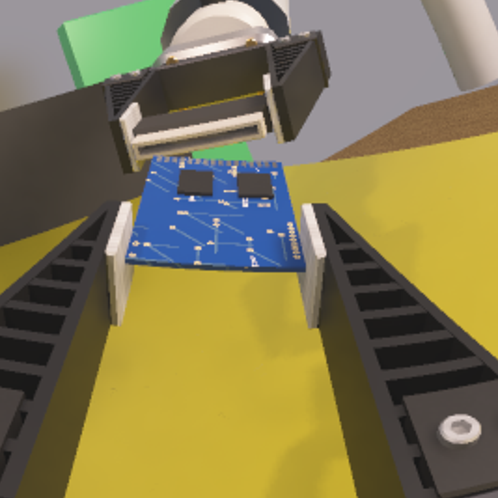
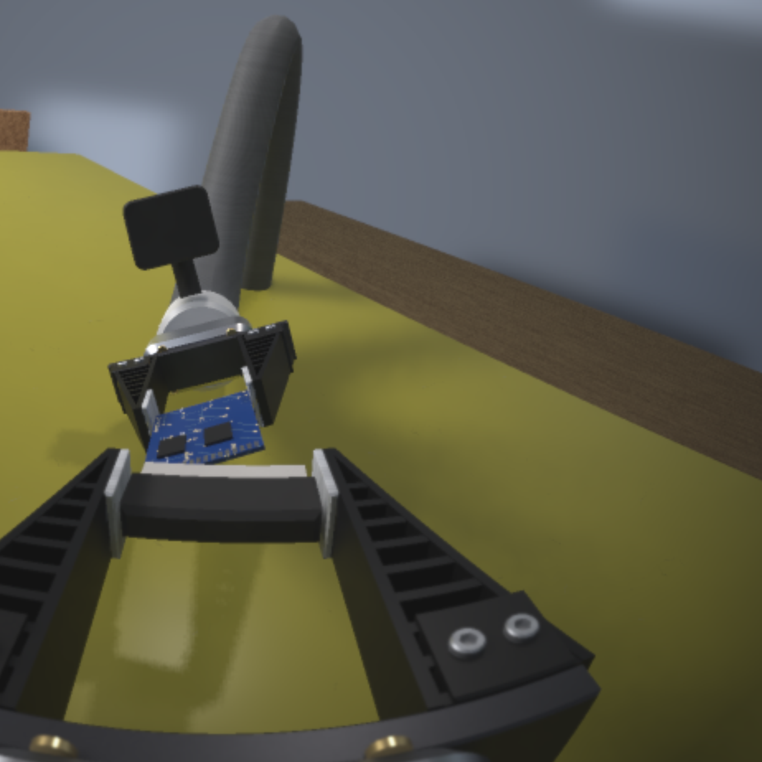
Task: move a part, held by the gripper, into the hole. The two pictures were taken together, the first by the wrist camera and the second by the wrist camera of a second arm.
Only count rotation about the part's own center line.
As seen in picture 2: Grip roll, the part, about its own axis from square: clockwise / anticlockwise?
Anticlockwise
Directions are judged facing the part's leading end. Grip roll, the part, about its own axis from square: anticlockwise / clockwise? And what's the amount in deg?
3° anticlockwise
